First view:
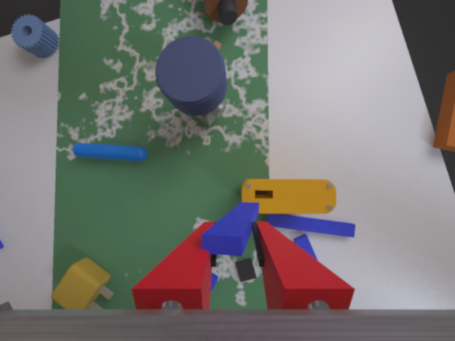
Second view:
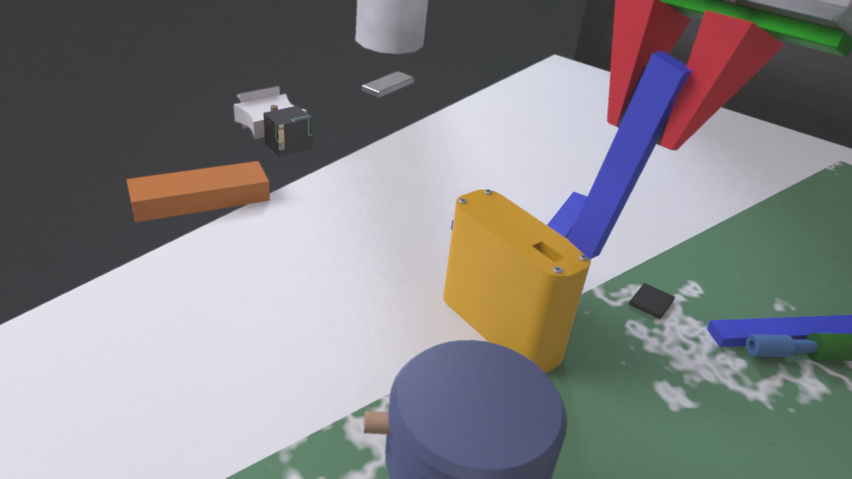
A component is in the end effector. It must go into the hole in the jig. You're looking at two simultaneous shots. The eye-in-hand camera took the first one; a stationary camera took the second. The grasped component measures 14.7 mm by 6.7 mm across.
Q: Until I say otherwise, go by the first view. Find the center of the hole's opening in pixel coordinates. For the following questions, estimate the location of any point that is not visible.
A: (263, 194)
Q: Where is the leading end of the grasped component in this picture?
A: (250, 206)
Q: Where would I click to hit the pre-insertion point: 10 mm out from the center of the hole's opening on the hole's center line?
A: (265, 195)
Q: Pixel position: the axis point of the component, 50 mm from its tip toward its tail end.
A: (241, 218)
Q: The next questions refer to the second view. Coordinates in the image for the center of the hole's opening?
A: (548, 251)
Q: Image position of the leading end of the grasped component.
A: (583, 247)
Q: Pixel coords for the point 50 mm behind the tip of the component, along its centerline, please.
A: (624, 161)
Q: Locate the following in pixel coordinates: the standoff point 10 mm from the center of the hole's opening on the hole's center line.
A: (552, 234)
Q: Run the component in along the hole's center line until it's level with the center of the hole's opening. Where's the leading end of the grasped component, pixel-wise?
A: (580, 258)
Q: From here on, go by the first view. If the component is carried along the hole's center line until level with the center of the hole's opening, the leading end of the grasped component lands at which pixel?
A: (249, 205)
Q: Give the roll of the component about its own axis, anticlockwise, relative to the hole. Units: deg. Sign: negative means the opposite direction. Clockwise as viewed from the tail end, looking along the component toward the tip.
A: 0
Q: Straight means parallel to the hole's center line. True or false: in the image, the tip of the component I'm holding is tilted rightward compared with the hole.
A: True
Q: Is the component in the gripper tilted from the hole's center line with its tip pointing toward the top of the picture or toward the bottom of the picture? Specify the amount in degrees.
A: 0°
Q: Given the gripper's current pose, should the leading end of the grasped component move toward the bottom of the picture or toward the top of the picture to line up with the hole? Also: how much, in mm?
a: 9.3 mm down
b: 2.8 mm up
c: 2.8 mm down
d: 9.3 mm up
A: d
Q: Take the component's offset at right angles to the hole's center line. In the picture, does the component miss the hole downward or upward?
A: It misses downward in the picture.
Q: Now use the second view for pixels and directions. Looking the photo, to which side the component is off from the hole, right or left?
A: Right
